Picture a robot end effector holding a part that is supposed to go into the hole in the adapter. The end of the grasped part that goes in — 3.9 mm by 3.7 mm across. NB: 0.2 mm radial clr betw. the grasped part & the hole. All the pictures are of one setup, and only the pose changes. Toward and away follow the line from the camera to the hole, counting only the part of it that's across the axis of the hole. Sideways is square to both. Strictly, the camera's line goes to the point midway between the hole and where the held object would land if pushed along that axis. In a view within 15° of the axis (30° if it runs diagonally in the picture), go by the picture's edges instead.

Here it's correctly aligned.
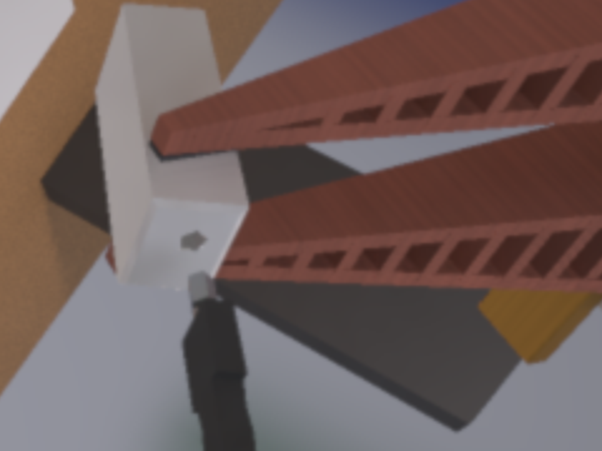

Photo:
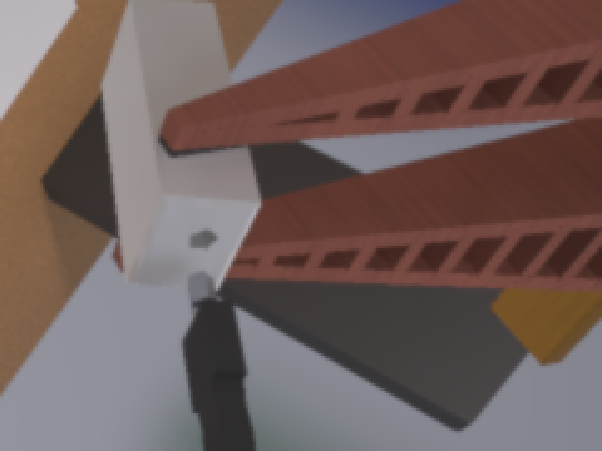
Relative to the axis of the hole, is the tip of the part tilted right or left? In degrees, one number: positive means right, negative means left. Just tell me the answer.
0.0
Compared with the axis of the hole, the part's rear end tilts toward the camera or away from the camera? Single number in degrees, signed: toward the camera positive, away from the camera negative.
0.0
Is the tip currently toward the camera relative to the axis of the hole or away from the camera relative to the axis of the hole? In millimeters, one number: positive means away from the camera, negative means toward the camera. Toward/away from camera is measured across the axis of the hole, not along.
3.2
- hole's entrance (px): [202, 239]
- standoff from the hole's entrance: 4.9 mm

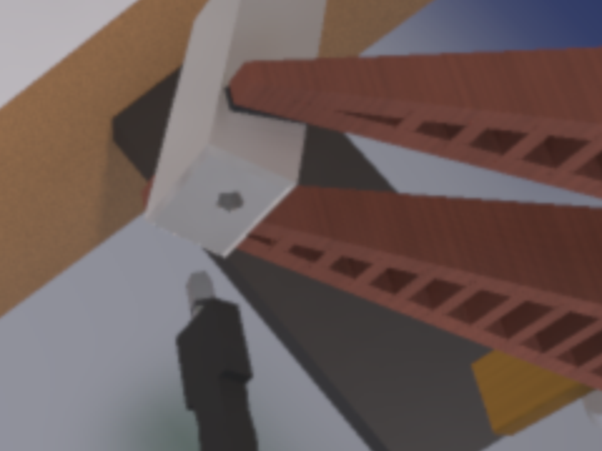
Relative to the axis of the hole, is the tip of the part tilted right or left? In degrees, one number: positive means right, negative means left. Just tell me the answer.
-14.6
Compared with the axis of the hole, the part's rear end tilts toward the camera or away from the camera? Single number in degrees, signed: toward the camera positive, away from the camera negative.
2.4
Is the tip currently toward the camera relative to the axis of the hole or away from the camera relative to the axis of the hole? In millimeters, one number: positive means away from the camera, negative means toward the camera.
5.2
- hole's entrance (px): [229, 201]
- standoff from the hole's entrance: 12.1 mm

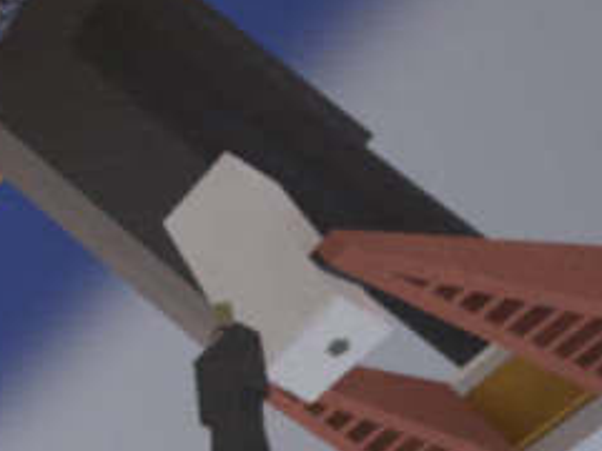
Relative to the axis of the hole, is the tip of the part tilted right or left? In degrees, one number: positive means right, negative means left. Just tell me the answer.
13.3
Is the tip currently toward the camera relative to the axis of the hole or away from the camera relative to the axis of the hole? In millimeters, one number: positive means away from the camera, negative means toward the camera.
-28.7
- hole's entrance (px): [338, 347]
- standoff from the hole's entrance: 8.9 mm

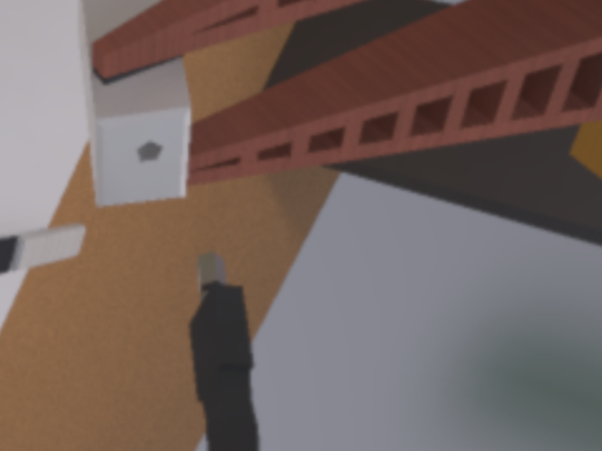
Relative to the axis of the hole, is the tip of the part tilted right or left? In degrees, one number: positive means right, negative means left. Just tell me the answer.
2.1
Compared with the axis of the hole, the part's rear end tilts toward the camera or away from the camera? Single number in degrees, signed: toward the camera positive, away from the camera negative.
-4.7
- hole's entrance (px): [149, 152]
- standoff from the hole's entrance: 26.3 mm

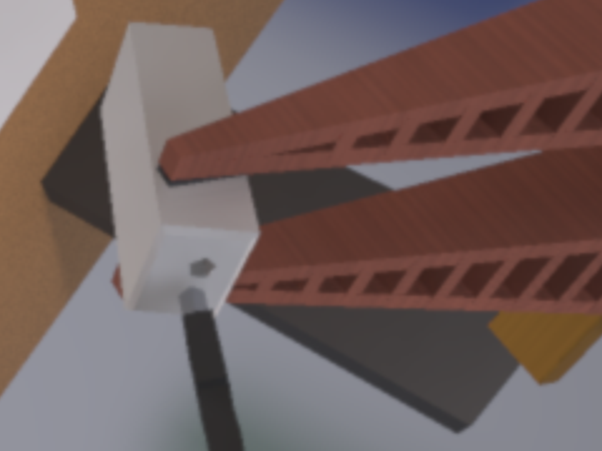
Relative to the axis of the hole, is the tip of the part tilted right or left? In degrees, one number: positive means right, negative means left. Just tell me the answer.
-1.8
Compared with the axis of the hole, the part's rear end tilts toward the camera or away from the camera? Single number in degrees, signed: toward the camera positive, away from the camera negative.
3.6
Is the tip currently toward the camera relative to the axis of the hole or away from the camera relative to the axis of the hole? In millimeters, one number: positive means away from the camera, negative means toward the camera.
2.9
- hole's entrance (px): [201, 268]
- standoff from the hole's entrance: 2.3 mm

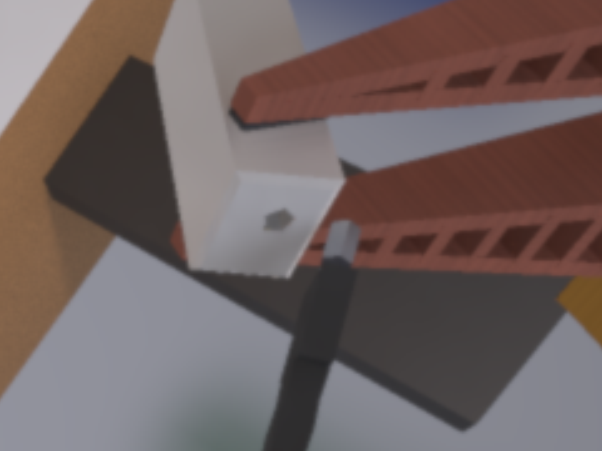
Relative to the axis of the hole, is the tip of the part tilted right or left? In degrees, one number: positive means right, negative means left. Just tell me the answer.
23.5
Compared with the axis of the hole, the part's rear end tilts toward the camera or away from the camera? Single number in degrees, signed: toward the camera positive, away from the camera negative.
-9.0
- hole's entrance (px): [278, 221]
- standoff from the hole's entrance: 1.6 mm

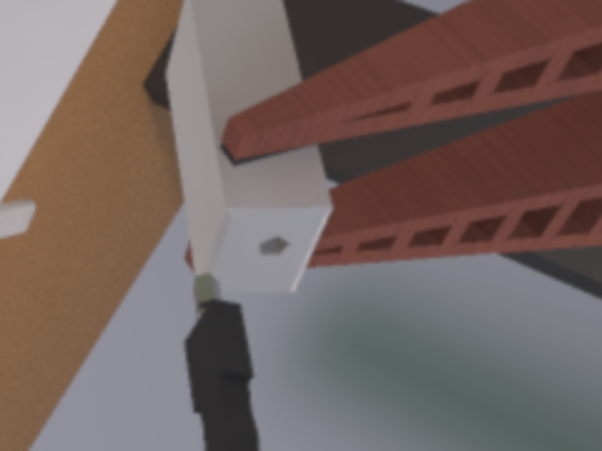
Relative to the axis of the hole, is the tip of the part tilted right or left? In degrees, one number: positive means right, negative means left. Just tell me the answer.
-0.6
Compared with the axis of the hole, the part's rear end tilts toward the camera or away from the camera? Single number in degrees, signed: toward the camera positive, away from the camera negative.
4.5
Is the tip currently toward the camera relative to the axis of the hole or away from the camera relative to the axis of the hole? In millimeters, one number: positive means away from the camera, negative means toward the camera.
1.0
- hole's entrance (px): [273, 247]
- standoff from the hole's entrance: 2.9 mm
